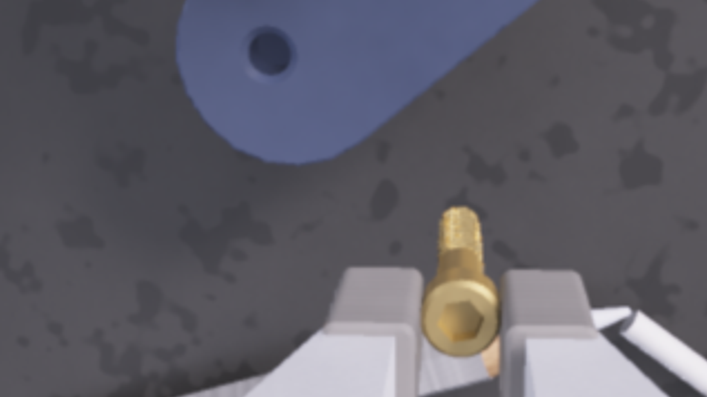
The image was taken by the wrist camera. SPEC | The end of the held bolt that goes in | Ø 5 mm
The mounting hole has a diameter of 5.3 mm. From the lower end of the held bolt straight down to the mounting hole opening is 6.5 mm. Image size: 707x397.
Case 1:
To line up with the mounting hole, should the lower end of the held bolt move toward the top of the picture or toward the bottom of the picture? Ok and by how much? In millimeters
up, 19.7 mm

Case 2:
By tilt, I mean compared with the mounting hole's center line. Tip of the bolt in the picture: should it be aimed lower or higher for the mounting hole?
higher

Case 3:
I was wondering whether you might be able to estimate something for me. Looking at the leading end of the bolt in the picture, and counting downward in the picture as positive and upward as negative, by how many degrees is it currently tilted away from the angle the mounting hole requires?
+4.3°
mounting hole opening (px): (268, 55)
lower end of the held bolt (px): (459, 225)
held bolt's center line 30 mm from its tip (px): (460, 299)
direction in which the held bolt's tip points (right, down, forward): [-0.01, -0.31, 0.95]
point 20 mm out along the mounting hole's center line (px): (238, 89)
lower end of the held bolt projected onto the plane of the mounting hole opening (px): (459, 209)
